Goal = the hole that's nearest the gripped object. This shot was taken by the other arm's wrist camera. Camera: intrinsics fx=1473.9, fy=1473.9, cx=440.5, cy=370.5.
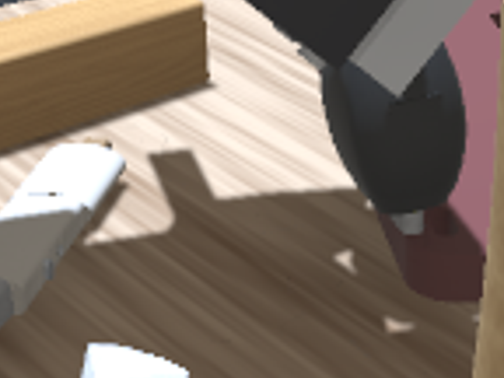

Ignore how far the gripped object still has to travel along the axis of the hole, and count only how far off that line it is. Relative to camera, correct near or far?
Far

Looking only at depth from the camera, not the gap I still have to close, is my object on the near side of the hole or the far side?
It's on the near side.

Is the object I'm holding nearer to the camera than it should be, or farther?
It's nearer than it should be.

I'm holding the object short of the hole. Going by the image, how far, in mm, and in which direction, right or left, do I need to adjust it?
7 mm, right

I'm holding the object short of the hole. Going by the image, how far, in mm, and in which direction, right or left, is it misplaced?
7 mm, left

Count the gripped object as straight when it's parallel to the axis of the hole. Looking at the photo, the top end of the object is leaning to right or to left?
left

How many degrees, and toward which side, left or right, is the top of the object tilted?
7 degrees, left
